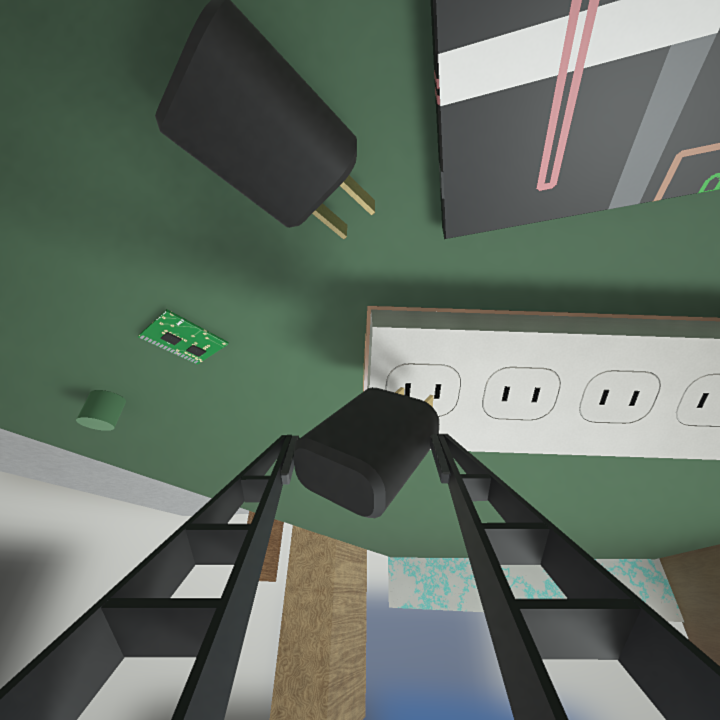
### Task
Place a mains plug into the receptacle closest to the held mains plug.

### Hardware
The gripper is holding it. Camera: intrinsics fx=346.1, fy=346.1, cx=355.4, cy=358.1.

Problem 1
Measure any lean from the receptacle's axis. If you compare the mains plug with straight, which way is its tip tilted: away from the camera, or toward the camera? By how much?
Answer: Away from the camera, 12 degrees
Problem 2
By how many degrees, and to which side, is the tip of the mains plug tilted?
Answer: 30° to the right
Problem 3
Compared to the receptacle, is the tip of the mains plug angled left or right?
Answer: Right.
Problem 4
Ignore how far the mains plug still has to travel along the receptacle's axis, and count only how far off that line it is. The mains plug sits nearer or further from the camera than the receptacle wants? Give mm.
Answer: Nearer, 1 mm.
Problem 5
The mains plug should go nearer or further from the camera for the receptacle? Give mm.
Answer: Further, 1 mm.
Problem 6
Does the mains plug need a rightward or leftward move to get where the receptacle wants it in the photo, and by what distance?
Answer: Rightward, 3 mm
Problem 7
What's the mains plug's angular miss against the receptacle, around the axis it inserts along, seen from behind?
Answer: 3 degrees counterclockwise
